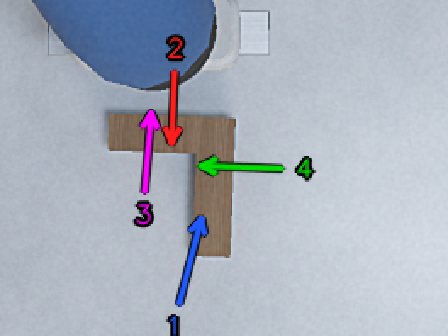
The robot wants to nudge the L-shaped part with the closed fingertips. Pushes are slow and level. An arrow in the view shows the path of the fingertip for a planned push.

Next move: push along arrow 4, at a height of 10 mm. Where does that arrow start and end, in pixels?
From (281, 168) to (201, 165)

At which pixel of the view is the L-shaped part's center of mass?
(191, 165)

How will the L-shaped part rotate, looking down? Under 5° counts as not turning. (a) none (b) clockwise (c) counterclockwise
a
